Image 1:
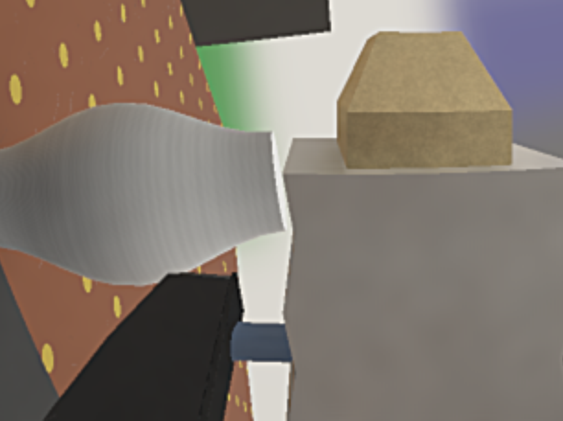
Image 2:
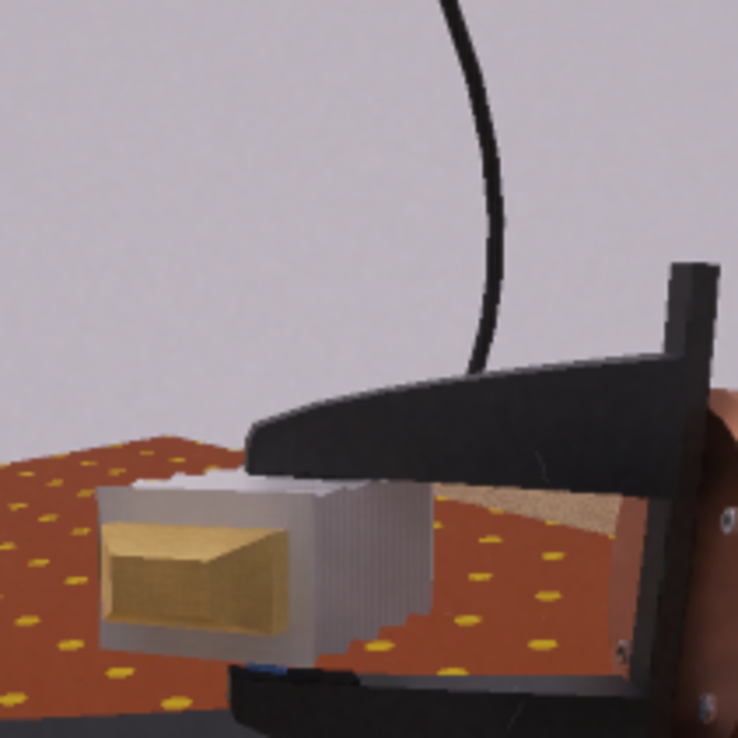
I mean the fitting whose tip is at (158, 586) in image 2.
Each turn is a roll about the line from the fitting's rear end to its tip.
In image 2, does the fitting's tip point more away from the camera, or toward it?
Toward
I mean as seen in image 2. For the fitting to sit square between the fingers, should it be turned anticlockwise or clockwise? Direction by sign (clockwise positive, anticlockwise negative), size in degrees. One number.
6
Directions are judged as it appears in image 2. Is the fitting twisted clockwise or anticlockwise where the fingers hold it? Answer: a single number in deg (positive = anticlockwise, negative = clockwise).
6
